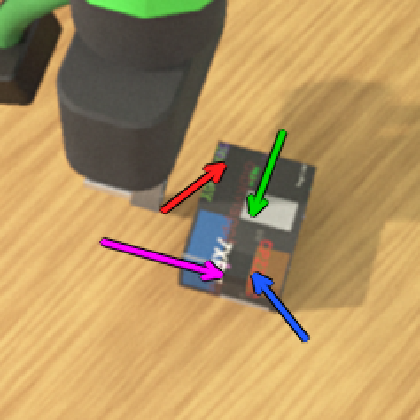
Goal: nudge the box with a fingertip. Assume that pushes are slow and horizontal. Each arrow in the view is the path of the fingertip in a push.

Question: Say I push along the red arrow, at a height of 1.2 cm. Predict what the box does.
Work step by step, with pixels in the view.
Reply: The push goes from [163, 210] to [222, 165].
In the view, it goes mostly right.
The center of mass is at [247, 226].
The push's line passes above the center of mass.
Pushing right, above the center of mass, turns it clockwise.
Answer: It slides, and turns clockwise by about 15° (seen from above).
